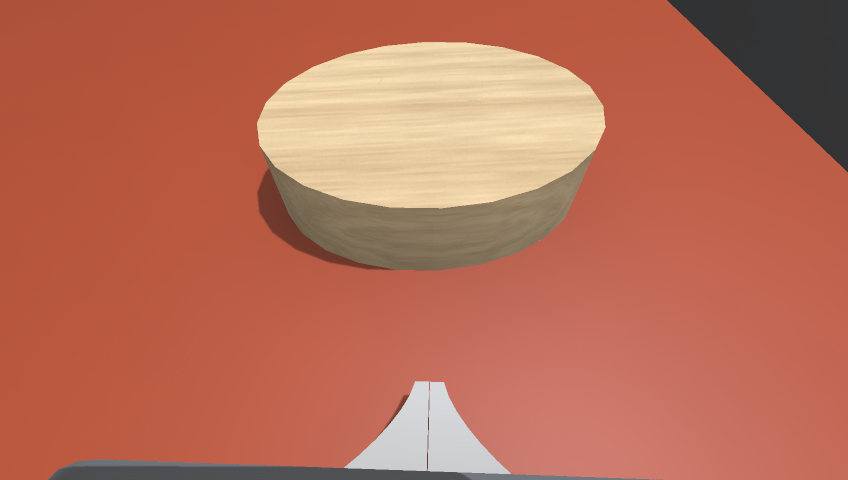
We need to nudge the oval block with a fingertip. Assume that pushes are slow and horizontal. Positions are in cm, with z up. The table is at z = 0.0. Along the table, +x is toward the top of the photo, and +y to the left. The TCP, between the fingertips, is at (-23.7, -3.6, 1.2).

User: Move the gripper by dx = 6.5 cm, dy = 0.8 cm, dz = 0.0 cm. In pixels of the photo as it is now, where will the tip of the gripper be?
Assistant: (405, 199)

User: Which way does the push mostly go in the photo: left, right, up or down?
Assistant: up

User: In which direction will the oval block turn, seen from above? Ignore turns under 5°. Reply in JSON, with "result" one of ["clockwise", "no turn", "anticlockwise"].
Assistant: {"result": "clockwise"}
